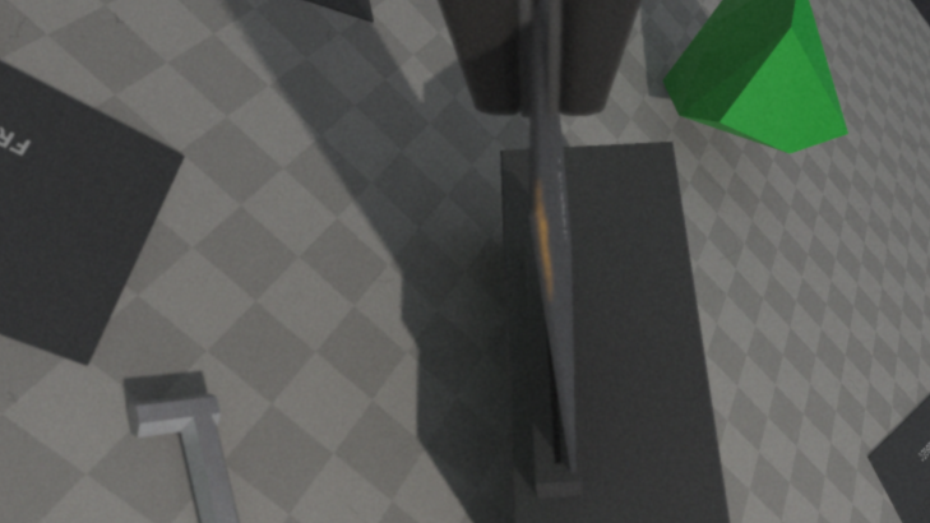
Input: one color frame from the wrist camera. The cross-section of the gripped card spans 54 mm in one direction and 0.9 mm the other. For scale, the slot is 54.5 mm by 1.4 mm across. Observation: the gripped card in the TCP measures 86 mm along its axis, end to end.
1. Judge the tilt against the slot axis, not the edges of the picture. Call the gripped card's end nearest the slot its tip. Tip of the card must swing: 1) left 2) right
1

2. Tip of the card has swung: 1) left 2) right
2

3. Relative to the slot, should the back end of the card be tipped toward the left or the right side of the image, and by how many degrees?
Toward the right side, 2.7 degrees

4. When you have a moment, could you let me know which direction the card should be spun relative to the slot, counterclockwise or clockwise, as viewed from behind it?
Counterclockwise

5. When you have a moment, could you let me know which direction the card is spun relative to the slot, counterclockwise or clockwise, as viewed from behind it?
Clockwise

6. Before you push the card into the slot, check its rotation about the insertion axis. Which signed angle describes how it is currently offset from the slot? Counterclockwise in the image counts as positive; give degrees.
-2.7°

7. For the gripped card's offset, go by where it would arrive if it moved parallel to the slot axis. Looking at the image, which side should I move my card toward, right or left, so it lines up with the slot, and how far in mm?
Left, 4.2 mm

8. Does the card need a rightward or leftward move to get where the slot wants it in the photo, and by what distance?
Leftward, 4.2 mm

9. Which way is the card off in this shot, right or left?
It's off to the right.

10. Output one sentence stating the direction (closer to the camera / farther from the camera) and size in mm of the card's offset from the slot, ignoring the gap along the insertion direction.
The card is 2.3 mm closer to the camera.

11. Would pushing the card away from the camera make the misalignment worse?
No
